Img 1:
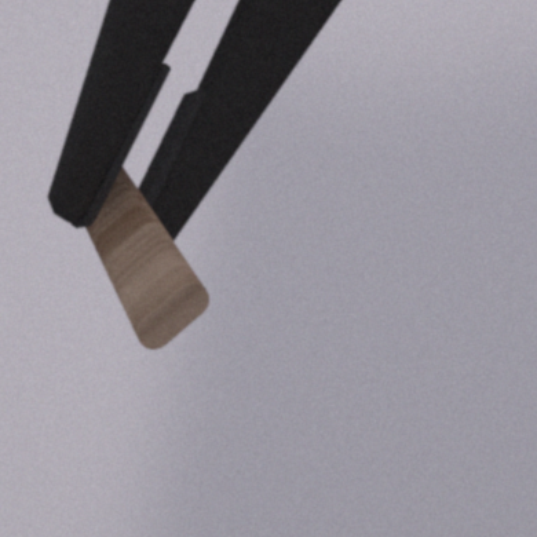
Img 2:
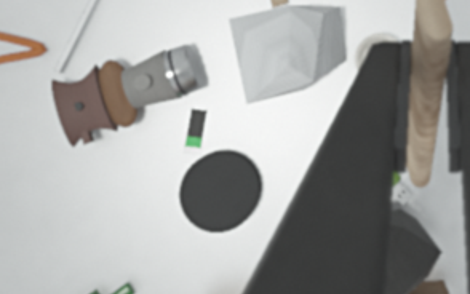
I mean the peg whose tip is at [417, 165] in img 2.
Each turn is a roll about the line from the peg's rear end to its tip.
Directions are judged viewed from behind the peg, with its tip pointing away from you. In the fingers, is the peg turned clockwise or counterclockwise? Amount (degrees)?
counterclockwise, 15°
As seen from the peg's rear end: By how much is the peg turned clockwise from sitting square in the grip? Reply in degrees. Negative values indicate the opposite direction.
-15
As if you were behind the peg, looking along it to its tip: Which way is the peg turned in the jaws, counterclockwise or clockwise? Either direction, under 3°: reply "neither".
counterclockwise
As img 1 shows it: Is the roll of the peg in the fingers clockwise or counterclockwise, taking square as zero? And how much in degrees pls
clockwise, 15°
